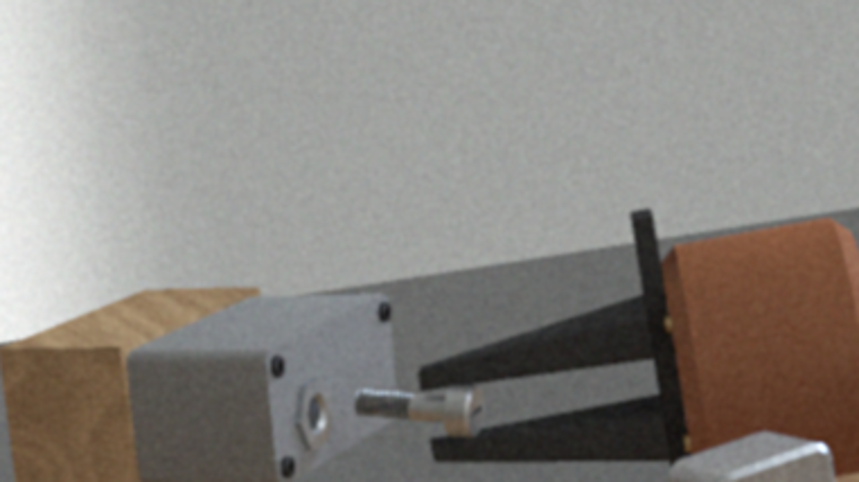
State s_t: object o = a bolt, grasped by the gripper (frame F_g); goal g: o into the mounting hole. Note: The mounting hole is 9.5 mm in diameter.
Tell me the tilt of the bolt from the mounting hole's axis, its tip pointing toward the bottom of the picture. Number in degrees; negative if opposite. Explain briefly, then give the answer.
Tip at (358, 402)
30 mm back along its center line: (455, 410)
If it were straight, that would be at (454, 403)
The difference has a component of 6.9 px toward the bottom of the picture
At about 3.47 px/mm, that's 6.9 / 3.47 = 2.0 mm
Its tail end leans asin(2.0 / 30) = 4° that way, so its tip points toward the top of the picture
Answer: -4
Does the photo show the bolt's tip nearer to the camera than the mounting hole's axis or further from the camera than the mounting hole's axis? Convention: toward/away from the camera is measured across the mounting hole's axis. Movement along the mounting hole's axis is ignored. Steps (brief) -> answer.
Tip at (358, 402), mounting hole at (317, 413)
Gap along the axis ≈ 6.8 mm
Pushed straight in, it lands at (337, 402)
Its miss has a component of 20.1 px further from the camera
Scale that way ≈ 1.46 px/mm
Offset = 20.1 / 1.46 = 13.8 mm
Answer: further
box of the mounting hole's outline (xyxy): [310, 397, 324, 429]
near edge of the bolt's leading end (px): (353, 402)
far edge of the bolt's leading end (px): (363, 402)
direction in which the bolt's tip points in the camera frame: [-0.87, -0.09, 0.48]
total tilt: 4°
